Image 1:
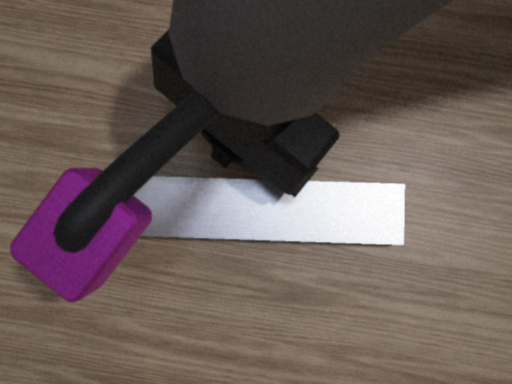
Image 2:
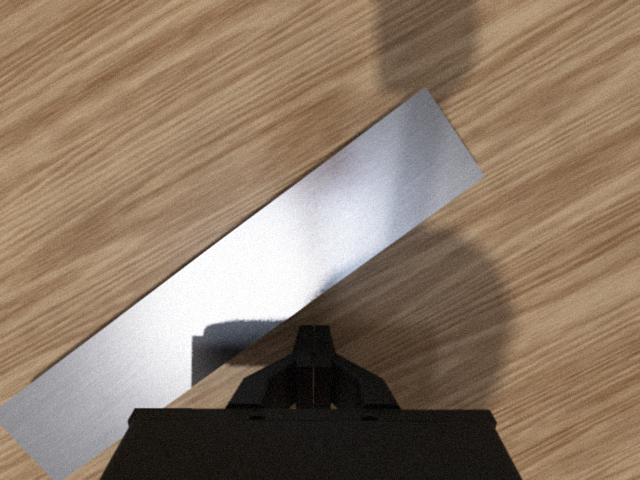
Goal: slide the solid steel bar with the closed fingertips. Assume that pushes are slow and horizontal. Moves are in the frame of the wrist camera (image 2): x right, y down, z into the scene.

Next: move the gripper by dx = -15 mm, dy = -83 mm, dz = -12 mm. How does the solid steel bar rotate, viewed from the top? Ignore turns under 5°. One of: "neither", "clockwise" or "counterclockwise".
counterclockwise

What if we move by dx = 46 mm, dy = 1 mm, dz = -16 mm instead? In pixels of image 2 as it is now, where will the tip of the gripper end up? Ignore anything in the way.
[428, 361]
